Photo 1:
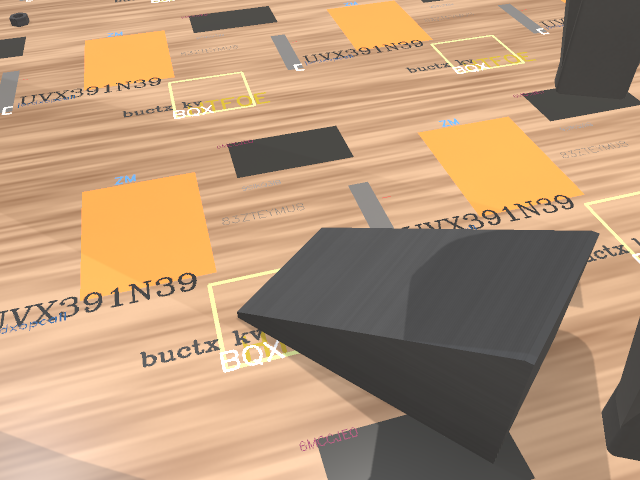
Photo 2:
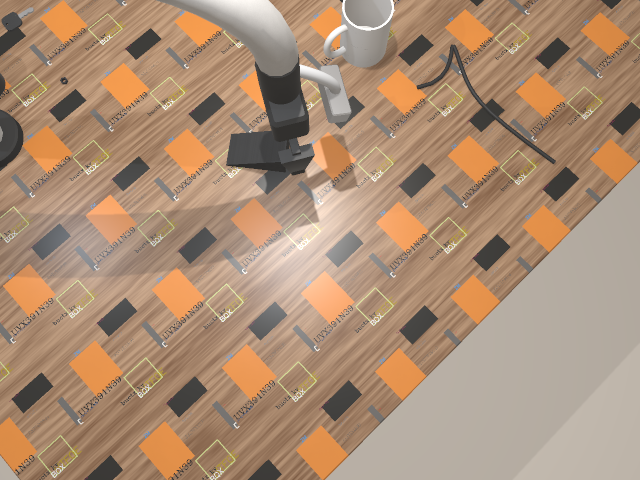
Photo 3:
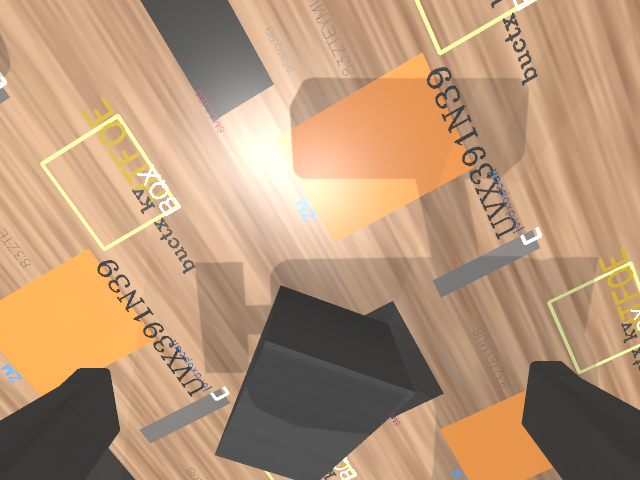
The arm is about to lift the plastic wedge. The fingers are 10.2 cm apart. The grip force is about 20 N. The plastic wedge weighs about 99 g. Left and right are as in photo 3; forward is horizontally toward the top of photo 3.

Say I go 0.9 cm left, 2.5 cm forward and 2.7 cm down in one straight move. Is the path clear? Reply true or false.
true
